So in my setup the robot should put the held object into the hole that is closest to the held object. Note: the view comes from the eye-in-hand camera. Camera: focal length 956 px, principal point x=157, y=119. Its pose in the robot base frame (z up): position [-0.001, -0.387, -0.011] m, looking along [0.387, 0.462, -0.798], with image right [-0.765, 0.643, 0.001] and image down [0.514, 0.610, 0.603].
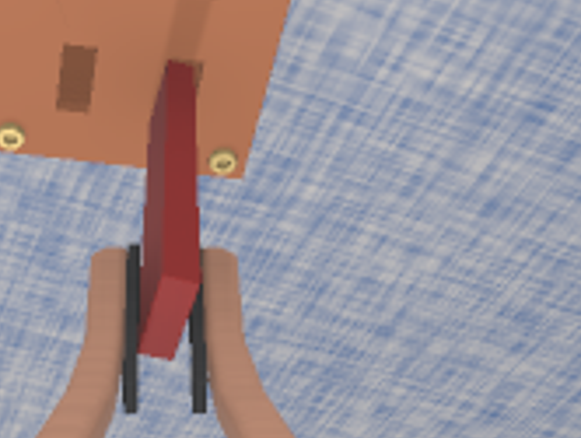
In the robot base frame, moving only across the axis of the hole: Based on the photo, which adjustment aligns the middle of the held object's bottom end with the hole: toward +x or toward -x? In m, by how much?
0.0011 m -x

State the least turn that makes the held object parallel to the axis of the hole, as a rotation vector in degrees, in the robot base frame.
[-6, 4, 0]

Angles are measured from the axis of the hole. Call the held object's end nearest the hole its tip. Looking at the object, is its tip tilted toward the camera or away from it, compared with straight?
away

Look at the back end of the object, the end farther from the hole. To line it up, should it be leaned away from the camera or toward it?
Away

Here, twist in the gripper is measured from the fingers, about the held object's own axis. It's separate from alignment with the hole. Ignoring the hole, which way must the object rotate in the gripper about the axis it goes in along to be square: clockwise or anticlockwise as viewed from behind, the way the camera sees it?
anticlockwise

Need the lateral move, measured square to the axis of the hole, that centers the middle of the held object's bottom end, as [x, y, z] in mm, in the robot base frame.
[-1.1, 1.8, 0.0]

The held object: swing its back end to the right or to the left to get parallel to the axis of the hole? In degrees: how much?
1 degree right
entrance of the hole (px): x=180, y=92
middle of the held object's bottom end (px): x=171, y=94
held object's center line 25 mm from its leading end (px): x=170, y=160
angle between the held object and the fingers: 8 degrees
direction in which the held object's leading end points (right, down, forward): [0.02, -0.49, 0.87]
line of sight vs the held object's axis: 28 degrees
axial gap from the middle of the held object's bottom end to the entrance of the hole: 0.0017 m
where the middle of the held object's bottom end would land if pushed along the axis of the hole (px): x=171, y=89
